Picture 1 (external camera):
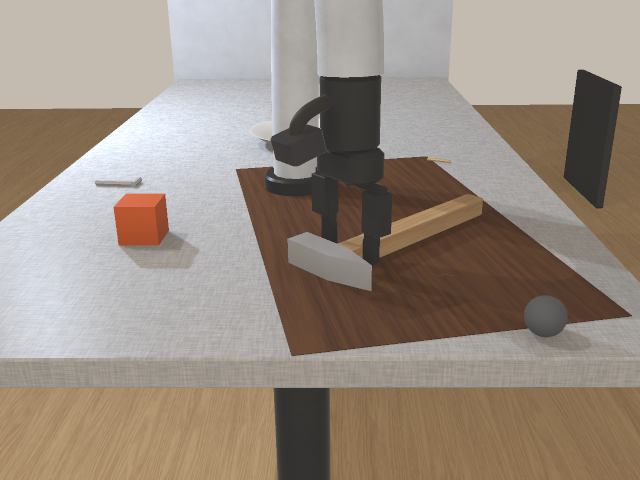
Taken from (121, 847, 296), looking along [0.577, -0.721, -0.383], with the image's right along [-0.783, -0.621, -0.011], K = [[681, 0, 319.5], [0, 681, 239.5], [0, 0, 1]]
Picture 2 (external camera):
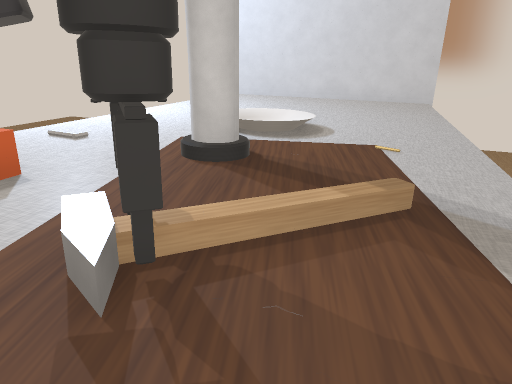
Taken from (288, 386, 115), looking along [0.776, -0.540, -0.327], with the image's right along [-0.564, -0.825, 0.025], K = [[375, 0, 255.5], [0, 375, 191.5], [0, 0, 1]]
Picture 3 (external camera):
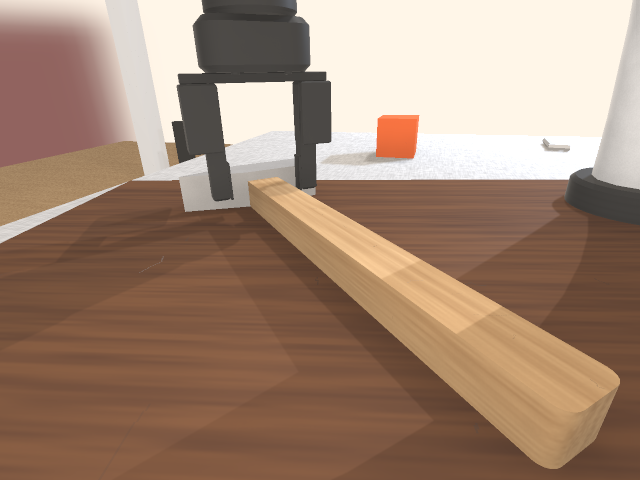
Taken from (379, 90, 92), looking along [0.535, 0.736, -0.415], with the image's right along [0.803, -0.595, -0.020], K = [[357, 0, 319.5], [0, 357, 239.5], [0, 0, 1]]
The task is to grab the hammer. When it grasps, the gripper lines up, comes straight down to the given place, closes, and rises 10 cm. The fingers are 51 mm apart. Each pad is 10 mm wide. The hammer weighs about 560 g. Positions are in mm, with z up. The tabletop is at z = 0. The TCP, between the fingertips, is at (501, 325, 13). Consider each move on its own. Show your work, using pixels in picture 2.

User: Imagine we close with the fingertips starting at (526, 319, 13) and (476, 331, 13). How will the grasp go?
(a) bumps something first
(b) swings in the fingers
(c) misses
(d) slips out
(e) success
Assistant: Open fingertips: (135, 218) and (143, 253)
Their height above the table: 13 mm
Way in: clear.
The fingers overlap it by 8 mm from their tips.
Width at the pads: 25 mm
Once gripped, the pads press on it head-on.
Weight: about 560 g
Center of mass: (120, 232), 11 mm horizontally from the middle of where it's gripped
The pads can hold that.
Answer: e

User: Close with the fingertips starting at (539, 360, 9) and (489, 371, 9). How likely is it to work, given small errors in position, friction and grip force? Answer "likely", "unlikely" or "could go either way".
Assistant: Open fingertips: (67, 230) and (60, 268)
Their height above the table: 9 mm
Way in: a finger hits the hammer at (71, 202).
Answer: unlikely

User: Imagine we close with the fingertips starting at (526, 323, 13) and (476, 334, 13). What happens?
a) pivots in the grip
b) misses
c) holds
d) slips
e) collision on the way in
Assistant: Open fingertips: (130, 219) and (137, 253)
Their height above the table: 13 mm
Way in: clear.
The fingers overlap it by 7 mm from their tips.
Width at the pads: 25 mm
Once gripped, the pads press on it head-on.
Weight: about 560 g
Center of mass: (120, 232), 8 mm horizontally from the middle of where it's gripped
The pads can hold that.
Answer: c
